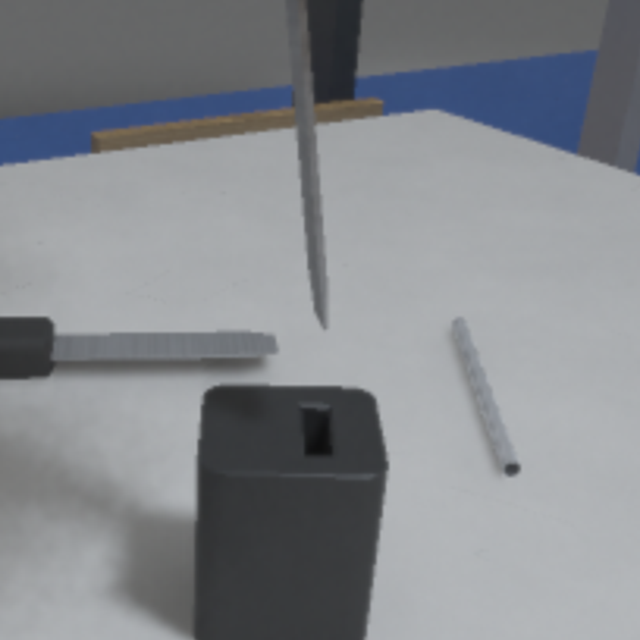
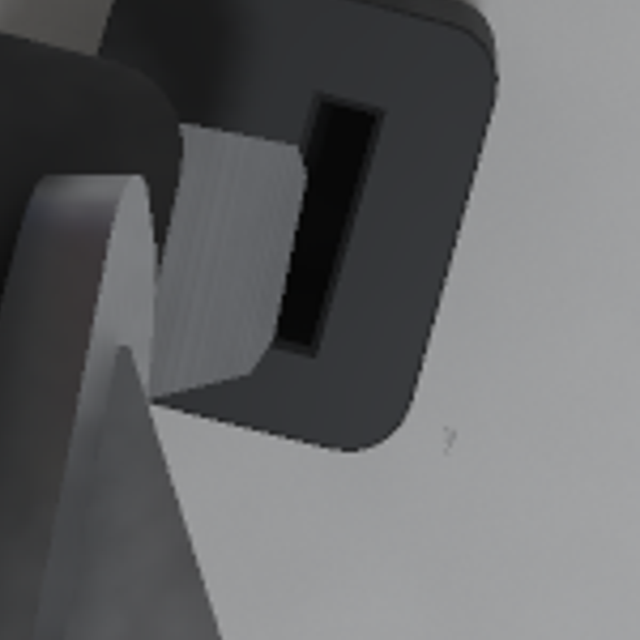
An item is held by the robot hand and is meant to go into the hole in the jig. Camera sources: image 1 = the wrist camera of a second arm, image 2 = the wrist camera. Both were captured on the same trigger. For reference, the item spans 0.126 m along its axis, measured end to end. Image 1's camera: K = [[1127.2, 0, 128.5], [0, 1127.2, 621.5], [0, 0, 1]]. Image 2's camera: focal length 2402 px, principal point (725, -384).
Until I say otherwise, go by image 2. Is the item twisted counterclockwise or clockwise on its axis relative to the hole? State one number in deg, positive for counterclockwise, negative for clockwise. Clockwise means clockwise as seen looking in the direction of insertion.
5
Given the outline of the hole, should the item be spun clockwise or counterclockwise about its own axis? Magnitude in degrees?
Clockwise, 5°
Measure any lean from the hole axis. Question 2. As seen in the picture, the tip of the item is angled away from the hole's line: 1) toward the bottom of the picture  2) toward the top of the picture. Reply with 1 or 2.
1
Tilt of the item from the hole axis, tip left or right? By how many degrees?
Right, 7°
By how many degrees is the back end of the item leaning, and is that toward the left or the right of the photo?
7°, toward the left.
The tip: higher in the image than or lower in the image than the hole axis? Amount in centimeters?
Higher, 0.05 cm
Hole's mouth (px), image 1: (317, 428)
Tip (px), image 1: (321, 321)
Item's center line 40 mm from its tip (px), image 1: (301, 83)
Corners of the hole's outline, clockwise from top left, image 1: (302, 404), (328, 405), (333, 454), (305, 454)
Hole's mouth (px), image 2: (315, 224)
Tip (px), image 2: (286, 256)
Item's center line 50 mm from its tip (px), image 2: (123, 261)
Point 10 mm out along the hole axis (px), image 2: (307, 241)
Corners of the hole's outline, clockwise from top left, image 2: (320, 100), (376, 115), (310, 348), (253, 334)
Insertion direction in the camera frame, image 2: [-0.10, 0.10, 0.99]
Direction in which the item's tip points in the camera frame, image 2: [0.02, 0.25, 0.97]
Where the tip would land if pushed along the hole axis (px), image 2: (305, 217)
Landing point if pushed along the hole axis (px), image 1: (311, 428)
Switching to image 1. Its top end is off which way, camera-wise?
Away from the camera.
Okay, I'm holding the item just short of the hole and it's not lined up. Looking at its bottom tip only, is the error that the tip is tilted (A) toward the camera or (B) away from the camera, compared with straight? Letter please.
A
